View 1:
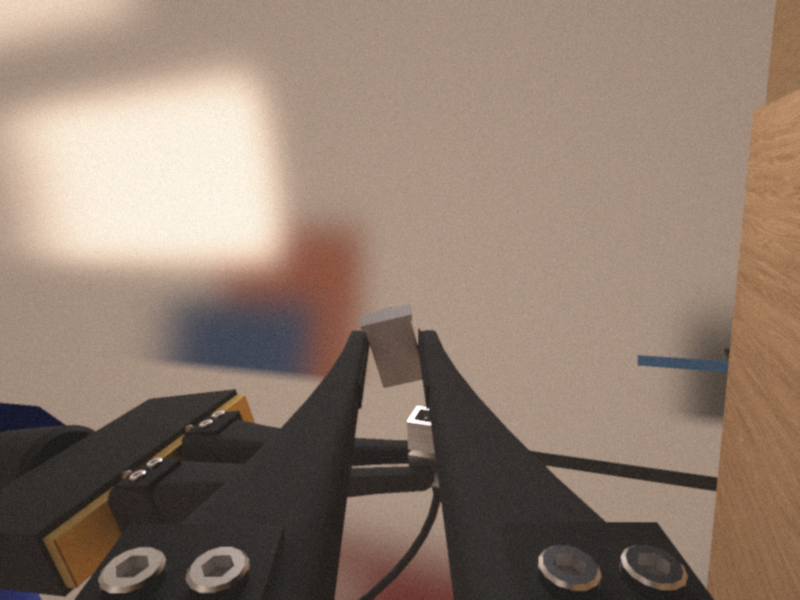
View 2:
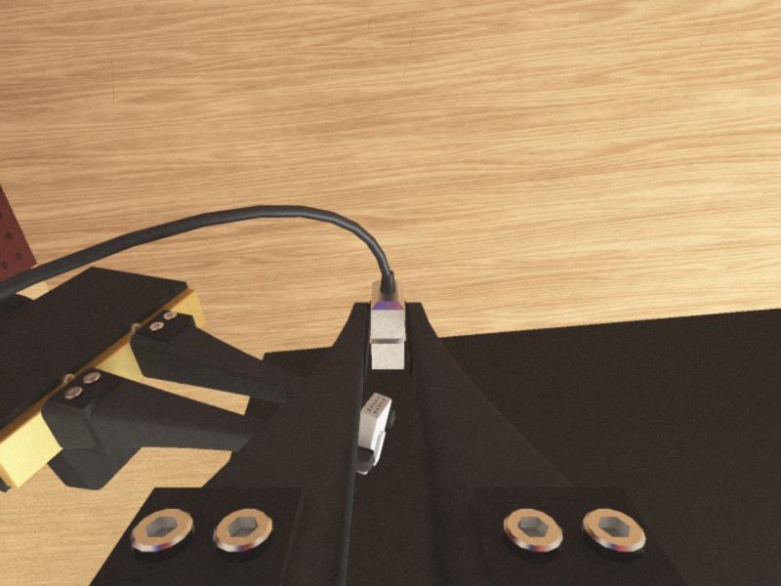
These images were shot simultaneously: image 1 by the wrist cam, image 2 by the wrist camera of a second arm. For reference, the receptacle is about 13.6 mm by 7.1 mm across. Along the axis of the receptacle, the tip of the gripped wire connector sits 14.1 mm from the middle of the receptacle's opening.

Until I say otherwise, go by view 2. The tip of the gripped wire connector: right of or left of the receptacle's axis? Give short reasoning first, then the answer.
Tip at (376,404), receptacle at (387,353)
Gap along the axis ≈ 14.1 mm
Pushed straight in, it lands at (376,371)
Its miss has a component of 12.0 px left
Scale that way ≈ 3.12 px/mm
Offset = 12.0 / 3.12 = 3.8 mm
Answer: left
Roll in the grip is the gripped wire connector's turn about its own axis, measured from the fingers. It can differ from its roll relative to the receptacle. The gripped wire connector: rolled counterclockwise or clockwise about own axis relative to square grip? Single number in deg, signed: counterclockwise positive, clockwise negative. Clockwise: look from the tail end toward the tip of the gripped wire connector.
1
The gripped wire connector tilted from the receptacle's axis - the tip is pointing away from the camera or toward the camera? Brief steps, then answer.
Tip at (376,404)
10 mm back along its center line: (370,429)
If it were straight, that would be at (376,426)
The difference has a component of 3.0 px toward the camera
At about 2.21 px/mm, that's 3.0 / 2.21 = 1.4 mm
Its tail end leans asin(1.4 / 10) = 8° that way, so its tip points away from the camera
Answer: away
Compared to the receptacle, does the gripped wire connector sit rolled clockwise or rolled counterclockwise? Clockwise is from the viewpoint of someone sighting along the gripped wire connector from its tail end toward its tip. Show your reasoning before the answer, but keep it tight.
Across its tip, its midline runs from (367,401) to (385,408)
Matched to the receptacle, that would run from (366,403) to (386,406)
So it's rolled about 21° counterclockwise
Answer: counterclockwise
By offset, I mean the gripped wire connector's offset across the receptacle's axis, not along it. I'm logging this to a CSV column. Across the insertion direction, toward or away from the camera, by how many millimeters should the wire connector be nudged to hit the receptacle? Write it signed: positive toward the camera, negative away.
-9.1
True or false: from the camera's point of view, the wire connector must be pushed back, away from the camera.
True
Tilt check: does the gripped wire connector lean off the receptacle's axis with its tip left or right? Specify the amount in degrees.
right, 12 degrees
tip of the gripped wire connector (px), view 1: (403,378)
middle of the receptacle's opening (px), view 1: (437,417)
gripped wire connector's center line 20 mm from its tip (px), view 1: (387,321)
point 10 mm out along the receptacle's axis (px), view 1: (436,388)
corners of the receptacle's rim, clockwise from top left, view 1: (419,408), (461,414), (455,426), (412,419)
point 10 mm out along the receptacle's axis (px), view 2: (387,376)
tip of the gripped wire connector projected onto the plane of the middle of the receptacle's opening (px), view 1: (405,418)
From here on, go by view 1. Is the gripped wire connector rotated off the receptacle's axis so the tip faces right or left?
right
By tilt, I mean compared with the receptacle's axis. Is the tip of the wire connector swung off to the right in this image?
Yes.
